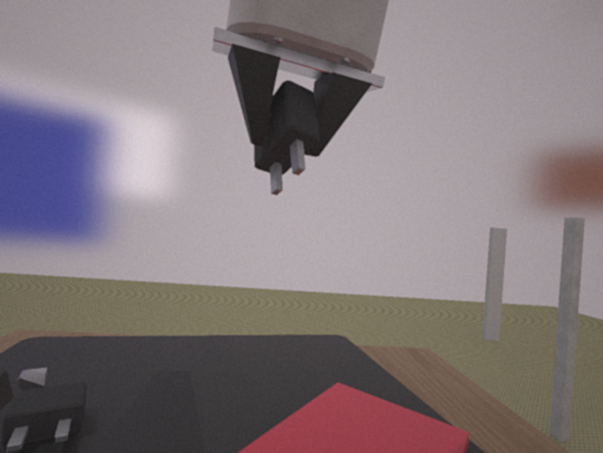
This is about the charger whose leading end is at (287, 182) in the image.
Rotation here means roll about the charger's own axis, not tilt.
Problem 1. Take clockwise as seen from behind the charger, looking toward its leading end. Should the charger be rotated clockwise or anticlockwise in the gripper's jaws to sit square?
Clockwise
